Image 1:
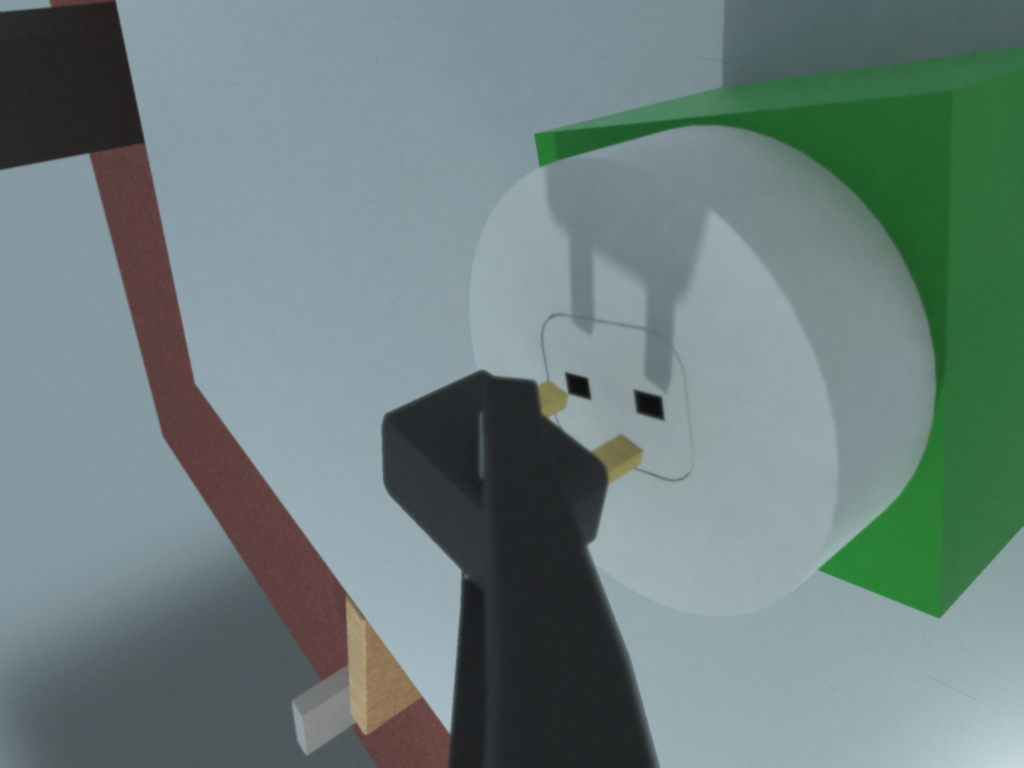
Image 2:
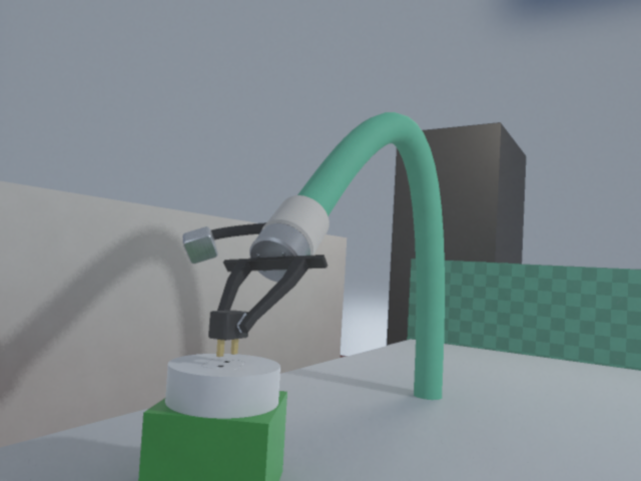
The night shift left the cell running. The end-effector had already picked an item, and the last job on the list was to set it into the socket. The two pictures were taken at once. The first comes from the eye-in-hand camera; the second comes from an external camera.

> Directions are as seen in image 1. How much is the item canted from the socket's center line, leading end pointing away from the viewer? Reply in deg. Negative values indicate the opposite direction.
1
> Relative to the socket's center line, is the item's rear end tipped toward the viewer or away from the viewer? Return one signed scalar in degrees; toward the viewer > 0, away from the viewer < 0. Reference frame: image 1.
1
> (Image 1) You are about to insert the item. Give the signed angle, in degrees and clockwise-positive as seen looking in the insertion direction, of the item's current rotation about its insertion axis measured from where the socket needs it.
+23°
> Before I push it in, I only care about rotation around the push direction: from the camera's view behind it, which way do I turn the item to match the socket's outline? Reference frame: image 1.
Counterclockwise
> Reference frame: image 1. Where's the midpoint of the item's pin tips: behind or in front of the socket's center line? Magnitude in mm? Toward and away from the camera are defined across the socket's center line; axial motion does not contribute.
in front, 0.6 mm
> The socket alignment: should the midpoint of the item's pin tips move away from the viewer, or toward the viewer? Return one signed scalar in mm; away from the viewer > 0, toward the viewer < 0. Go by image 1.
0.6
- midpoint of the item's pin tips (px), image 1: (594, 419)
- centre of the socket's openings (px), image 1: (611, 395)
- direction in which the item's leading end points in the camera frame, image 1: [0.75, -0.36, 0.56]
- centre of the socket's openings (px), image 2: (223, 363)
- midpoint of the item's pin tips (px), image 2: (227, 355)
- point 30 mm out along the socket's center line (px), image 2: (225, 332)
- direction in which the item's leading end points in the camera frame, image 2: [-0.06, 1.00, -0.07]
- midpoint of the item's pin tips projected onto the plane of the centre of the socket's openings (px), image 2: (226, 363)
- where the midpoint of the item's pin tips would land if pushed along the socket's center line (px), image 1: (619, 405)
